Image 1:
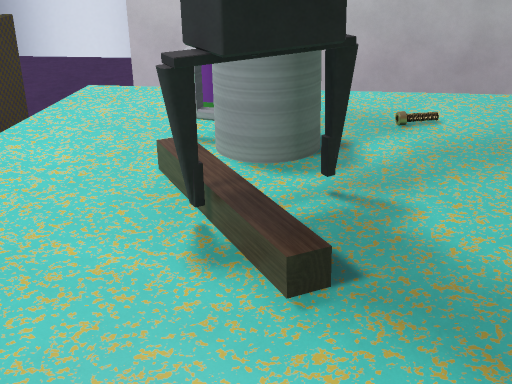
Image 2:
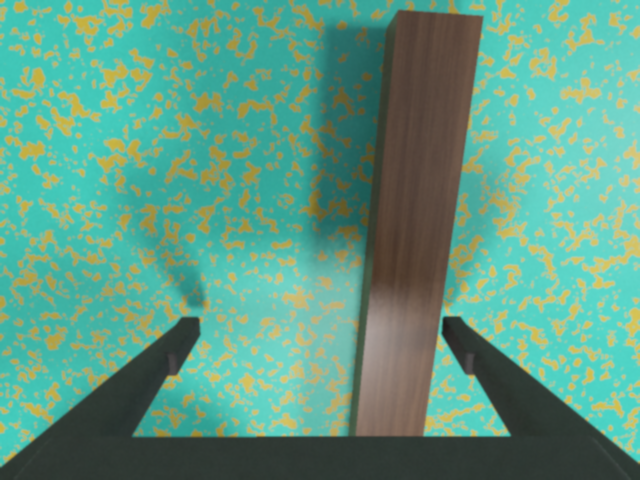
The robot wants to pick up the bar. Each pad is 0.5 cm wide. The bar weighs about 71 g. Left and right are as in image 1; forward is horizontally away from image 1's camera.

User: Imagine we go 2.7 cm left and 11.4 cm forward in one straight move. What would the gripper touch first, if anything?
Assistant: The bar
